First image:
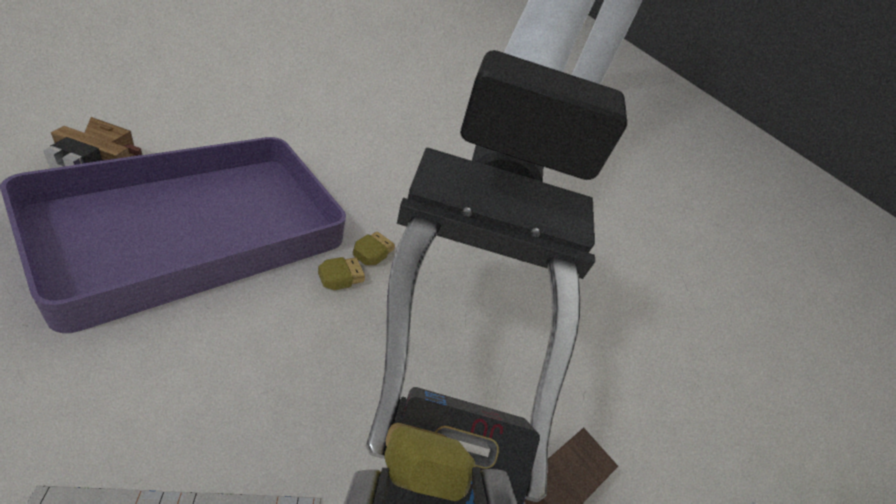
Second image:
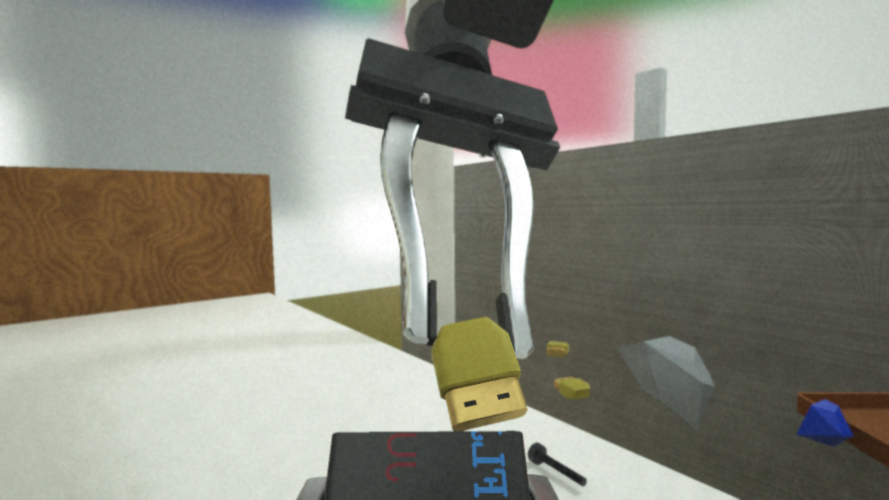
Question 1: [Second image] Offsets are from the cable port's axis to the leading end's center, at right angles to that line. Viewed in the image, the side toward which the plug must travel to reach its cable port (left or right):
Left

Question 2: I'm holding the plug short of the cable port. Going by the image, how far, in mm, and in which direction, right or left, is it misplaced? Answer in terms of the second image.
14.9 mm, right

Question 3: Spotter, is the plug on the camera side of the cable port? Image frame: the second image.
No

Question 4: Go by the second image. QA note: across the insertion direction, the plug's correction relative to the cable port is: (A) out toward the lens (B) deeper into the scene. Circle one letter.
A

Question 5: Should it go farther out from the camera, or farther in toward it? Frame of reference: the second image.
Farther in toward the camera, 1.8 mm.

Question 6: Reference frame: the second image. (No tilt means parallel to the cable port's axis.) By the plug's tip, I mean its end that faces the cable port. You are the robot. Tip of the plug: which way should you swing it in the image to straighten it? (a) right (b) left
b

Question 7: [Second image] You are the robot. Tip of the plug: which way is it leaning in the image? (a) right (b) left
a

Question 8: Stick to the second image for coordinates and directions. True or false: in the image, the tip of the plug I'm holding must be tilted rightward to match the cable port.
False
